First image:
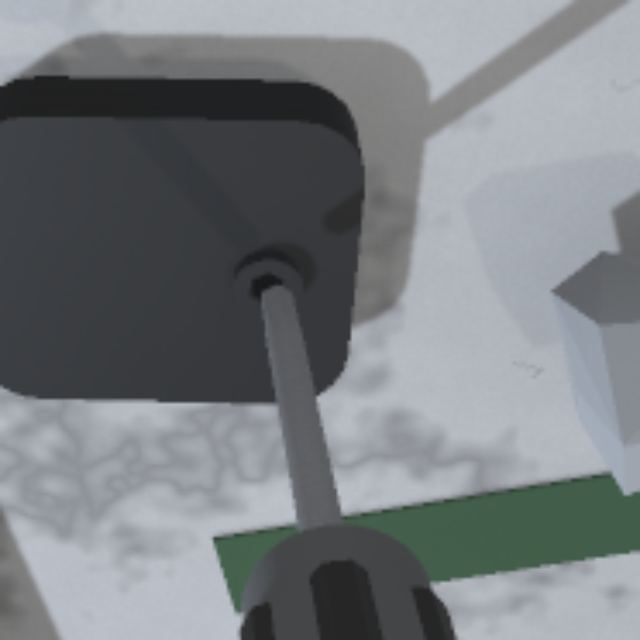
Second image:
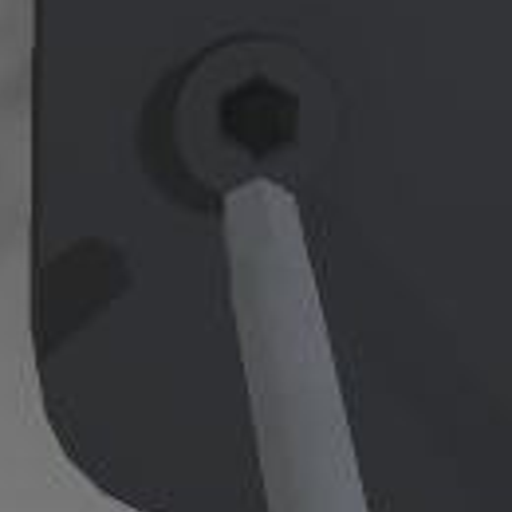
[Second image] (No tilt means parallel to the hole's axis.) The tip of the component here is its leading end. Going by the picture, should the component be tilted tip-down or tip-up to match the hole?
tip-down
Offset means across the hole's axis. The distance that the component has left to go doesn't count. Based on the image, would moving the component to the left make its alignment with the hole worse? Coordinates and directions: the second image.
Yes
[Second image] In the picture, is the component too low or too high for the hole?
It's too low in the picture.
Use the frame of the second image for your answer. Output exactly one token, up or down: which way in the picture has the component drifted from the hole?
down
